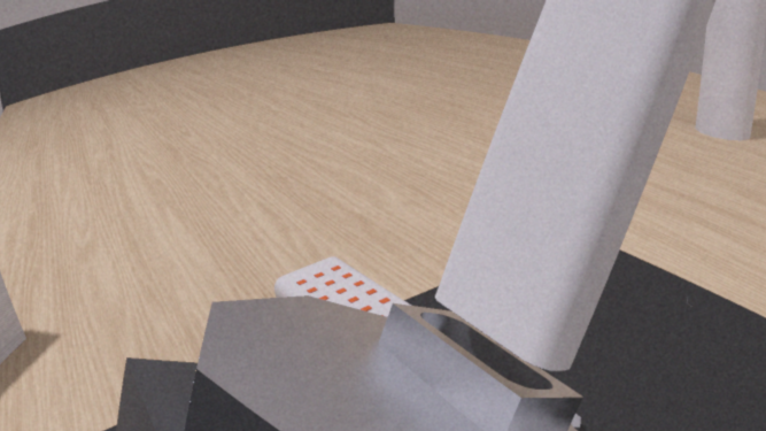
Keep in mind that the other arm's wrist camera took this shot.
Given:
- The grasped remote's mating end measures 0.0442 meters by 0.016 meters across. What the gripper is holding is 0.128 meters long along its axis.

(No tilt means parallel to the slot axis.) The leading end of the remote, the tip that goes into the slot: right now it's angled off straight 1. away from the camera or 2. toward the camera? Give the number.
1
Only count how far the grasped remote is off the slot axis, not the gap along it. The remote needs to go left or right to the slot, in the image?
Left
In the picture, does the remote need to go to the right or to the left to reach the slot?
It needs to go to the left.
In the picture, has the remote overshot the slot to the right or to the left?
It has overshot to the right.
